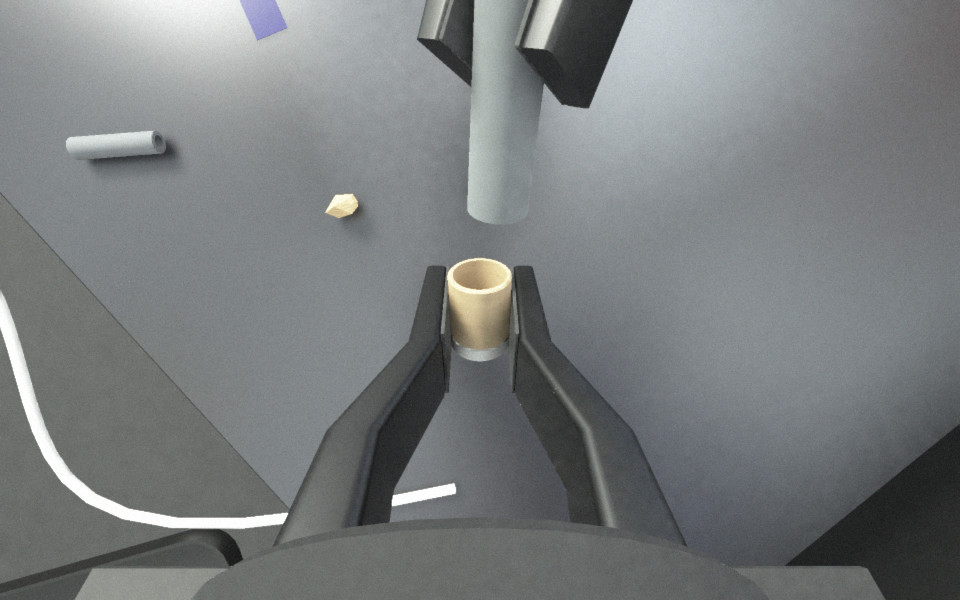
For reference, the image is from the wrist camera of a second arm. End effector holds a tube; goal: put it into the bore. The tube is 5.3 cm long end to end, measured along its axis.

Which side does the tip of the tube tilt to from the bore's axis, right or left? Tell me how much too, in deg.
Left, 3 degrees
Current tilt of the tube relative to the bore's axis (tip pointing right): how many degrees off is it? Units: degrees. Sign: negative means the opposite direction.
-3
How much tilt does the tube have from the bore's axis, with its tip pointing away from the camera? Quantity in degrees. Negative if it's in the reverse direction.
+2
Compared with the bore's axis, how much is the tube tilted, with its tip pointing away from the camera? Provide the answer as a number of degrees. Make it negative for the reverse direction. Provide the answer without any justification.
+2
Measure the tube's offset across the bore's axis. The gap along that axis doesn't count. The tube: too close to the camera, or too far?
Too close
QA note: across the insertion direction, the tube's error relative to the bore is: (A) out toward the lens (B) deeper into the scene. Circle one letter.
A
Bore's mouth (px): (479, 274)
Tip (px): (497, 209)
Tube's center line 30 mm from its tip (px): (509, 66)
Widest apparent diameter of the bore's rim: 54 px
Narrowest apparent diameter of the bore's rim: 30 px
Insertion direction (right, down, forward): [0.01, 0.81, 0.59]
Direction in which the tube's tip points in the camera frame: [-0.05, 0.78, 0.62]
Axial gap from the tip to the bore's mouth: 20 mm
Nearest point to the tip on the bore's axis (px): (479, 203)
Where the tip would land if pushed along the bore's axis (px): (496, 281)
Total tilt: 4 degrees
